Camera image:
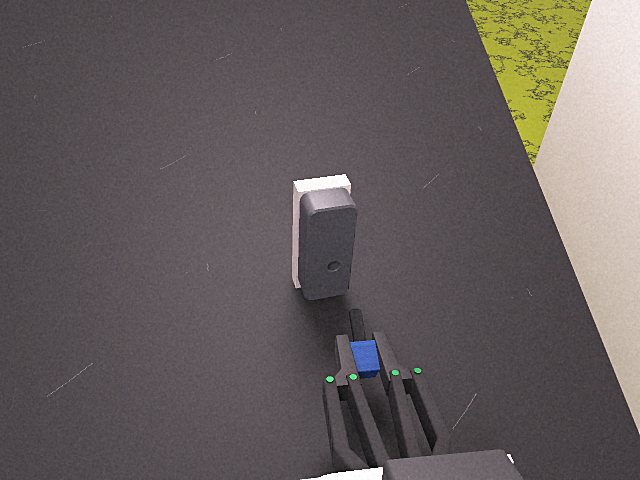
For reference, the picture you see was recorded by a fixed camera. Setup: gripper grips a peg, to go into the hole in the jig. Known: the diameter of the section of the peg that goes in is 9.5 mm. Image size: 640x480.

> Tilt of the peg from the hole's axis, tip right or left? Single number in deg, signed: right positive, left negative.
14
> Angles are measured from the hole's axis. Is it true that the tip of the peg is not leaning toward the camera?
No
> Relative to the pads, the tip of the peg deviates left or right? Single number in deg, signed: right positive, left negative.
0
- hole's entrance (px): (333, 266)
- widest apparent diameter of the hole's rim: 13 px
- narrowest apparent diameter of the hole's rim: 9 px
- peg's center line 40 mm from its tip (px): (363, 363)
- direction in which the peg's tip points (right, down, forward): [-0.12, -0.87, 0.48]
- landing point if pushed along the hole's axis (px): (334, 265)
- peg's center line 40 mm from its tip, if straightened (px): (373, 353)
